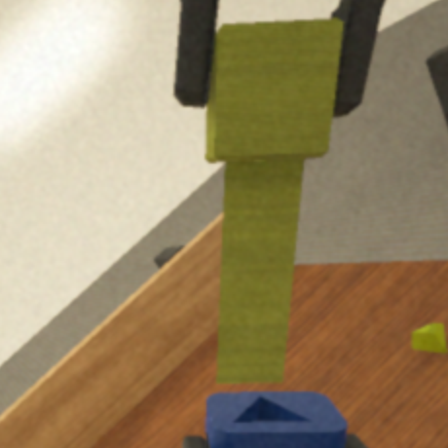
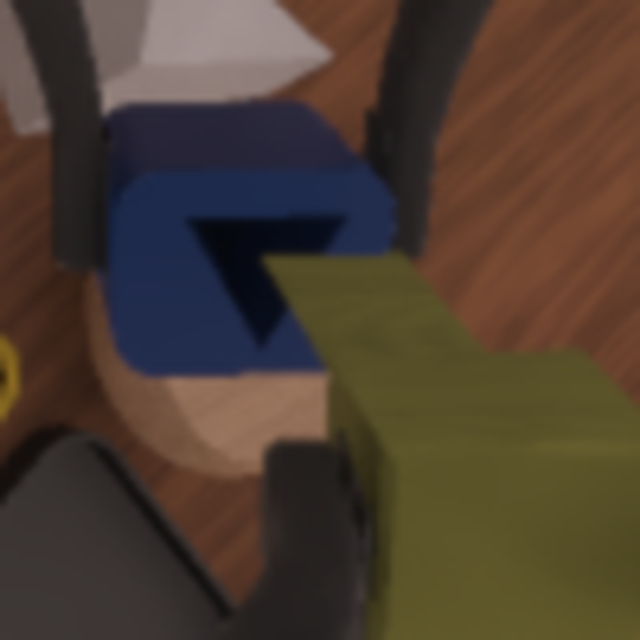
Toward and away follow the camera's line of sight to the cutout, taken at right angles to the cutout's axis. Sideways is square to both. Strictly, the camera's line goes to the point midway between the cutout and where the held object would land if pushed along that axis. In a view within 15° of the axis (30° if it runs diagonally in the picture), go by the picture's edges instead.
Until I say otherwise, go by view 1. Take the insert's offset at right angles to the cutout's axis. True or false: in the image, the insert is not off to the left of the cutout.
False
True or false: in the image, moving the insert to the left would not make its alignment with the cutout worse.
False
